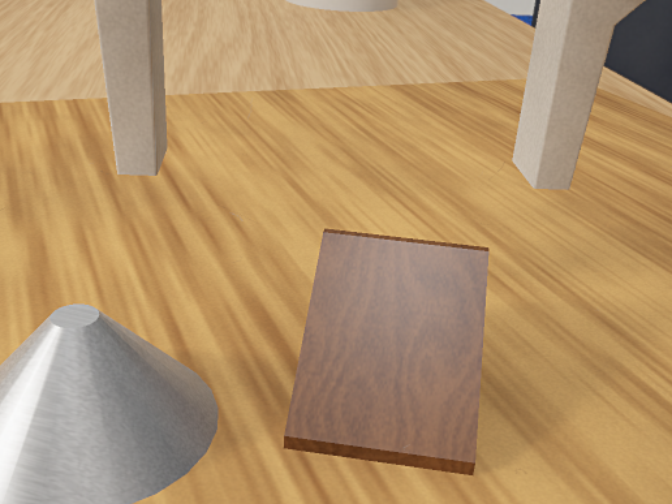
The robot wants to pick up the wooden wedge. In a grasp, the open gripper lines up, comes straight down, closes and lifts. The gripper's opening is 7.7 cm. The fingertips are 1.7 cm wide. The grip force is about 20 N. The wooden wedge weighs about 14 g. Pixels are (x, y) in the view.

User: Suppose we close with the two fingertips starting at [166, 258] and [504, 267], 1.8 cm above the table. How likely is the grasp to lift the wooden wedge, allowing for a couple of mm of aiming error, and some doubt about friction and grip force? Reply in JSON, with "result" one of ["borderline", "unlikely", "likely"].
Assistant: {"result": "borderline"}
